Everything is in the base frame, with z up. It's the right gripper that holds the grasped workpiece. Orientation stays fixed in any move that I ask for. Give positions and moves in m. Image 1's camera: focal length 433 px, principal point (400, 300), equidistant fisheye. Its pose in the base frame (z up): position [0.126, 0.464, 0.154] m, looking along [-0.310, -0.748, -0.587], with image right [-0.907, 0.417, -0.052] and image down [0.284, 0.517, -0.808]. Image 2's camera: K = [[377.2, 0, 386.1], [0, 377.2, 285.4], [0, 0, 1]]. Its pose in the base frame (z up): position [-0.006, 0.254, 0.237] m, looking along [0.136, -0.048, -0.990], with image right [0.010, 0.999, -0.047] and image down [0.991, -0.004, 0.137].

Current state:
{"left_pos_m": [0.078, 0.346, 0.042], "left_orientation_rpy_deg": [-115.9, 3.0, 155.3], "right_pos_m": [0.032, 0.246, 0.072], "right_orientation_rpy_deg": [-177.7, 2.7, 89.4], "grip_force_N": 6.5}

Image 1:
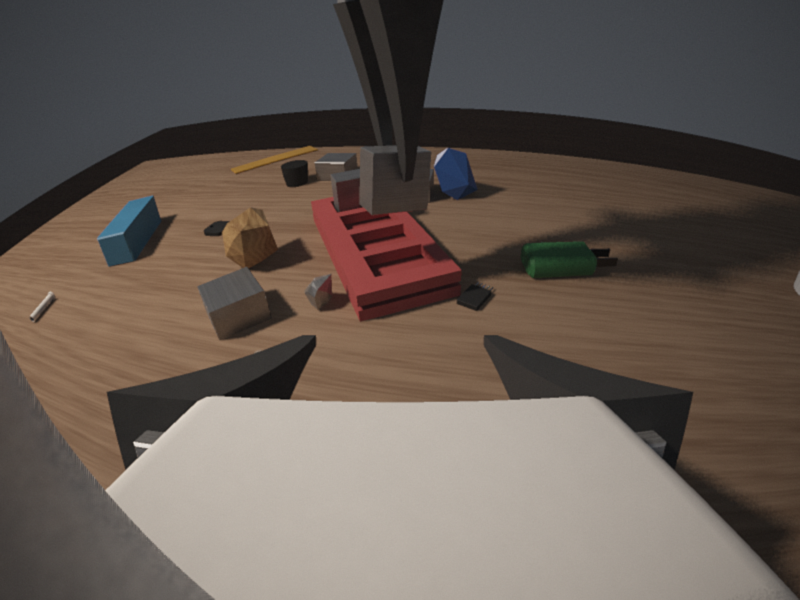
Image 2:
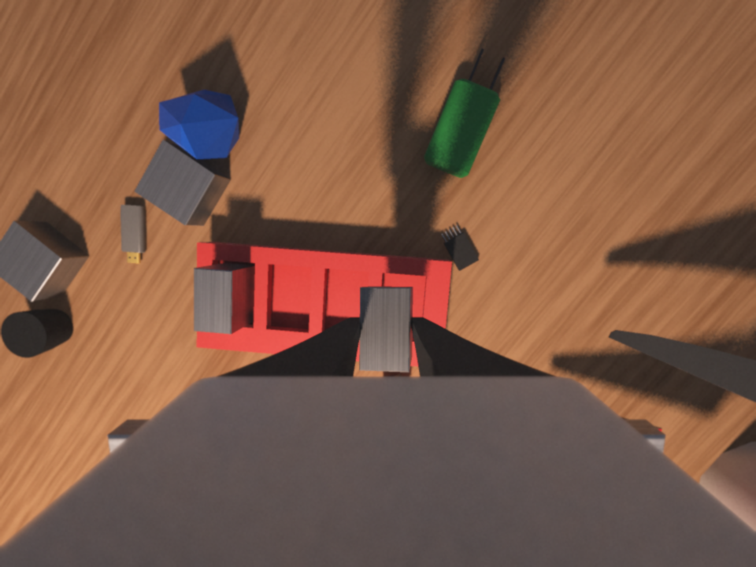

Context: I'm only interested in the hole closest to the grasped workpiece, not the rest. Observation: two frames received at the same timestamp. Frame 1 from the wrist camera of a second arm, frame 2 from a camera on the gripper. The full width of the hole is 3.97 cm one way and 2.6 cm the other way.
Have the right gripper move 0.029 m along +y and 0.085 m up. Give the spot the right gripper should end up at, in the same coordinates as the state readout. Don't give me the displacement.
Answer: [0.032, 0.275, 0.157]

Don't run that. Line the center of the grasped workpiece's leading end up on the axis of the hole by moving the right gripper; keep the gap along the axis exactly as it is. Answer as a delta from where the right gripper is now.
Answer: [0.000, 0.005, 0.000]
